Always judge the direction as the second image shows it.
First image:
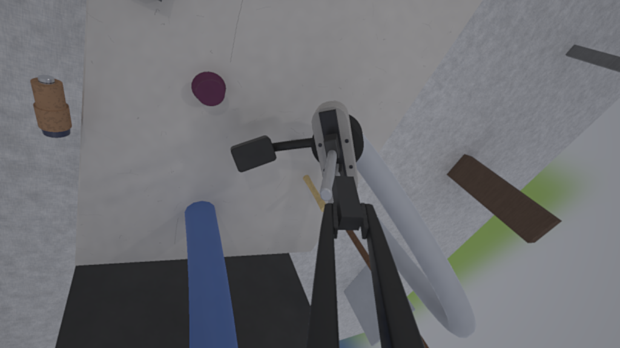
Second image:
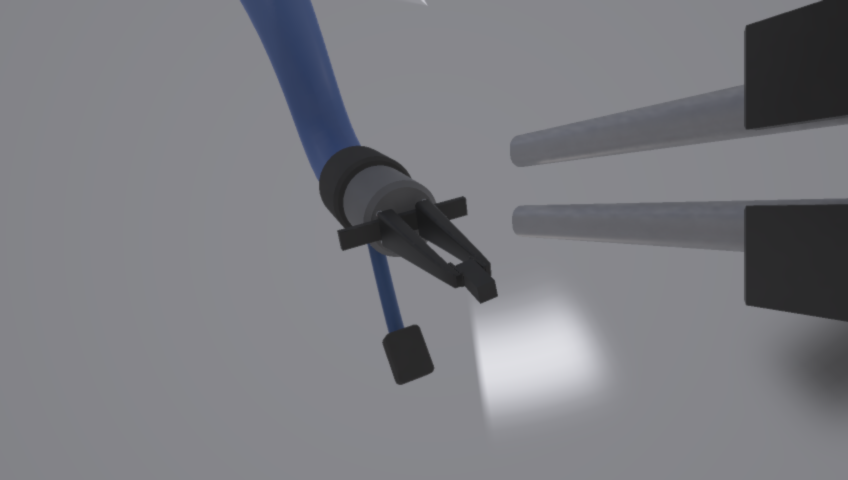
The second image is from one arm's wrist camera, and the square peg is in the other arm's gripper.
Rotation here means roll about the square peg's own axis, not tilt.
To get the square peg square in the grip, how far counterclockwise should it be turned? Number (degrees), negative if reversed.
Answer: -7.1
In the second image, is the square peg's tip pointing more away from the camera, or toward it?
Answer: Toward
